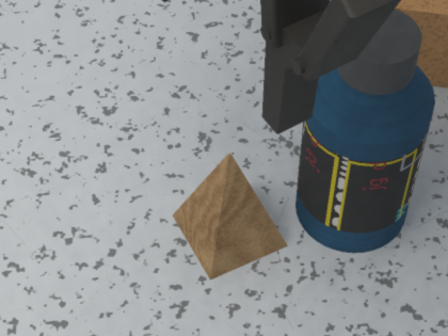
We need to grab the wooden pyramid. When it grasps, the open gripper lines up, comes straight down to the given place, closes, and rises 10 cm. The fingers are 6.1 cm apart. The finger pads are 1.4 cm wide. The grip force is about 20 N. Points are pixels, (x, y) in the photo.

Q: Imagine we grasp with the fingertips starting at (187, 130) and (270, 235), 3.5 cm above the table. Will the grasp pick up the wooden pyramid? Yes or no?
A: Yes
